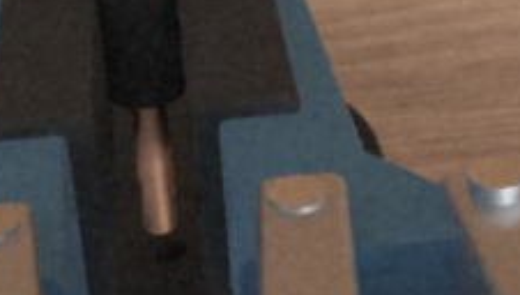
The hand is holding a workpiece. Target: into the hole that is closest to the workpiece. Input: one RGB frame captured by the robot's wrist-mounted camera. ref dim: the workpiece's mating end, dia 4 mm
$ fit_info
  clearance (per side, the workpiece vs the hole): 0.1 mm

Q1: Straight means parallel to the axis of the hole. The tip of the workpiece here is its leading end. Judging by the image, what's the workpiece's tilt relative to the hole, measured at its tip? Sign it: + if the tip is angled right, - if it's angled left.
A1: -13.0°
